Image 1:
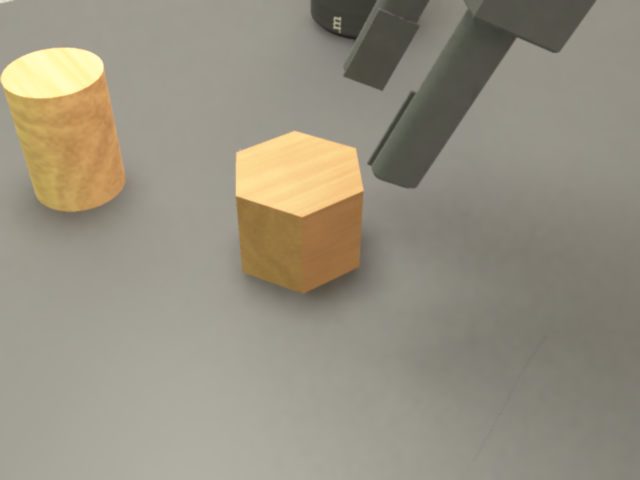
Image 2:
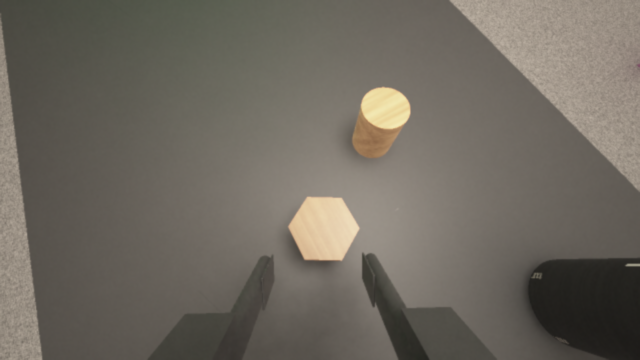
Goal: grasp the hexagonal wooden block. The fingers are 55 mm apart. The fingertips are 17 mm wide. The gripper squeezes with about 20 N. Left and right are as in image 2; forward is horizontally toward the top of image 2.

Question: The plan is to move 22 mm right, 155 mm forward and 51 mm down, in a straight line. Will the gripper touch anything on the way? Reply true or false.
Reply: true

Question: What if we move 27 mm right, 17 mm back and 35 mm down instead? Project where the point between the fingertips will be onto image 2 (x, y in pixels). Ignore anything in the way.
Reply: [354, 290]

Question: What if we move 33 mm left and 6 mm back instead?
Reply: [264, 277]

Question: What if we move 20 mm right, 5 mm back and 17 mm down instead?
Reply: [347, 274]

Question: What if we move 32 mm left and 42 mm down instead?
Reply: [277, 265]
